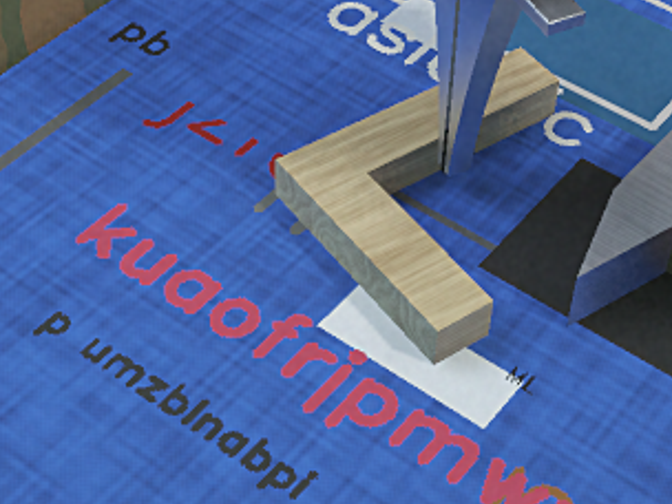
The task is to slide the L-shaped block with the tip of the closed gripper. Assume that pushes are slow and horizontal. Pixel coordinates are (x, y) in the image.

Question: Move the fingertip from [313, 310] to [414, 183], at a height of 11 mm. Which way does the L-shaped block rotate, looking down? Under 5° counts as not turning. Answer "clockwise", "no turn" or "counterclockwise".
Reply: no turn
